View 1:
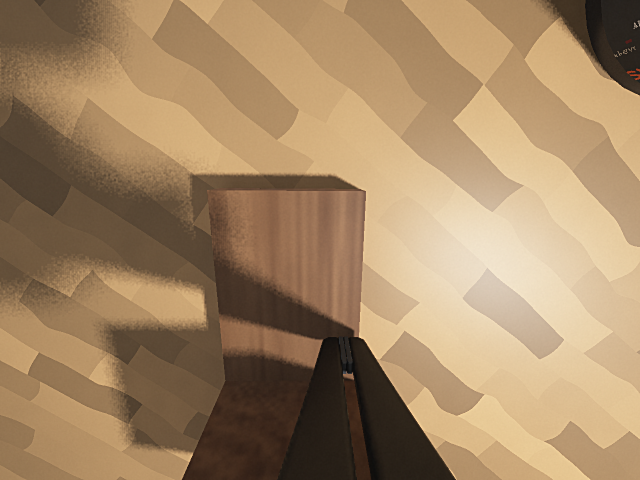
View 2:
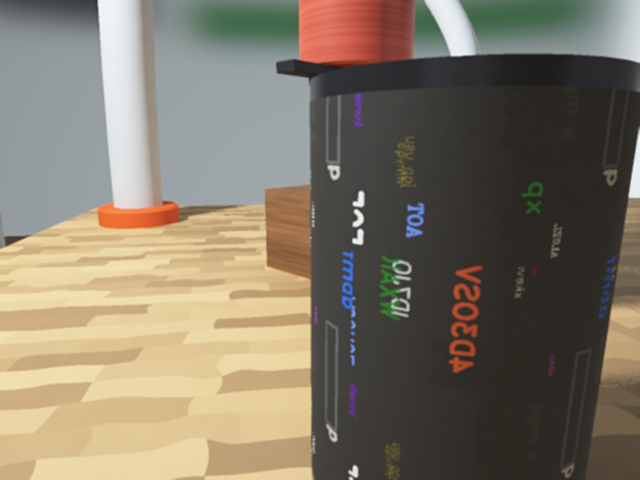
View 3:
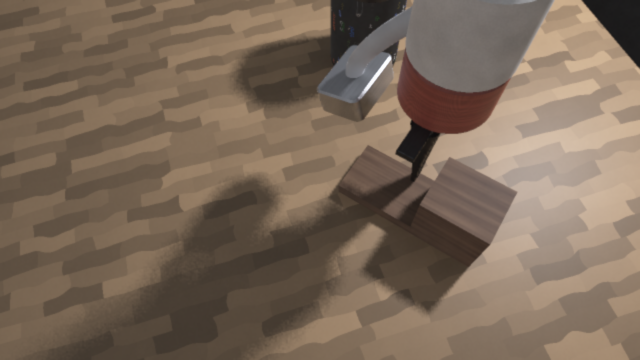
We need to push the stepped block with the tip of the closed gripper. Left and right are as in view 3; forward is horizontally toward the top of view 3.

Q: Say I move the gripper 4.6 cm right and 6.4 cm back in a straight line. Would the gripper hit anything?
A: Yes.
